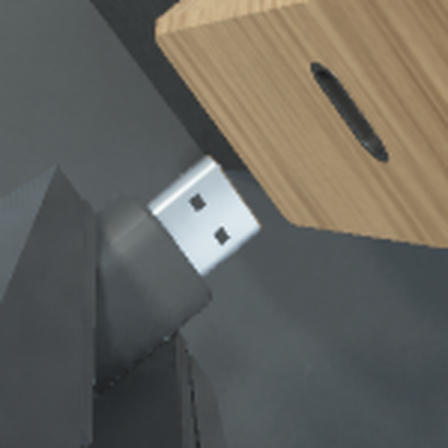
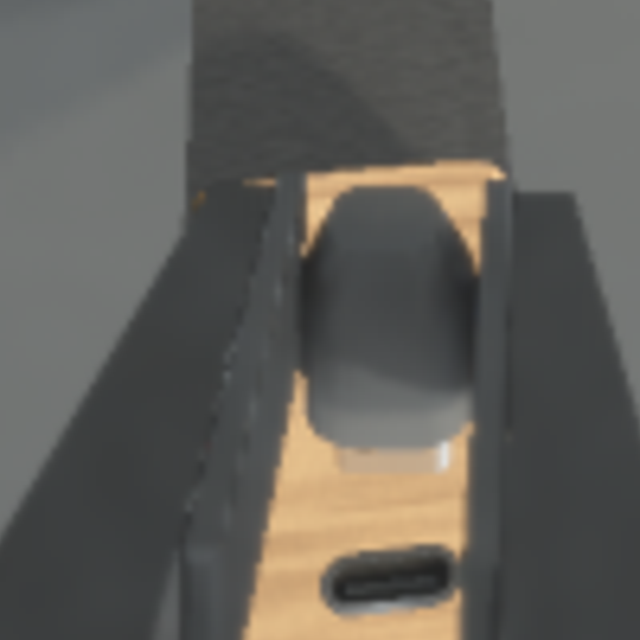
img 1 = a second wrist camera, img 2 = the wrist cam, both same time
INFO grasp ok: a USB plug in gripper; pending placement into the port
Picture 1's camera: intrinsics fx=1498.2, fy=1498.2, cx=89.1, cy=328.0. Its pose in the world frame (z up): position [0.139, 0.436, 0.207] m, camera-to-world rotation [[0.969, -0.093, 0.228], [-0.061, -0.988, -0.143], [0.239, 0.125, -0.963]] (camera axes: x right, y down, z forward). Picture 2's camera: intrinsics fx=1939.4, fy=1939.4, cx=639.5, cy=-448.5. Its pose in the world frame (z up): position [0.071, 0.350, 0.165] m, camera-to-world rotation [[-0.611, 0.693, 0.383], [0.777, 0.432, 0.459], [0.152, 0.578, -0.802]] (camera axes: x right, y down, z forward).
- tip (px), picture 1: (235, 191)
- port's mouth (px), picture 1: (350, 112)
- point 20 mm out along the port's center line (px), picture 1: (166, 266)
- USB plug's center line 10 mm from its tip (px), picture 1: (142, 266)
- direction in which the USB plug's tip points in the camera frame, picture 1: [0.77, -0.63, 0.04]
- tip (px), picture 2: (392, 459)
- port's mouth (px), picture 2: (391, 580)
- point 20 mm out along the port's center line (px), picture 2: (387, 429)
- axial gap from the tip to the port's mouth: 11 mm
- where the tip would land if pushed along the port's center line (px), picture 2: (394, 539)
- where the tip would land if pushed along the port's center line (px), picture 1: (333, 109)
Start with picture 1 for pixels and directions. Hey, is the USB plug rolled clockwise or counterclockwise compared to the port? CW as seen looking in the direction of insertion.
clockwise
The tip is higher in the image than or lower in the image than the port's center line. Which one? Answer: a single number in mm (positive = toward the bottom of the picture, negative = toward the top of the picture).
-1
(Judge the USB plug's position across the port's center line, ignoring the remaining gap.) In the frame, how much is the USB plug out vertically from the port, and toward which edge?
1 mm, toward the top edge
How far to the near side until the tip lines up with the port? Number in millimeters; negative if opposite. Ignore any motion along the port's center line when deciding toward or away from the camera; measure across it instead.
3
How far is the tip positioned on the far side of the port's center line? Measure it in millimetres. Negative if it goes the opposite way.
3
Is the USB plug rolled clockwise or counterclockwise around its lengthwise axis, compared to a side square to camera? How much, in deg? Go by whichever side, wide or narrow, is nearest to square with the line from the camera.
22° clockwise
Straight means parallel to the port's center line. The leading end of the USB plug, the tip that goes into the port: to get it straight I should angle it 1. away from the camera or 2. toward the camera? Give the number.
1
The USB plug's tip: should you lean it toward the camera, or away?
away
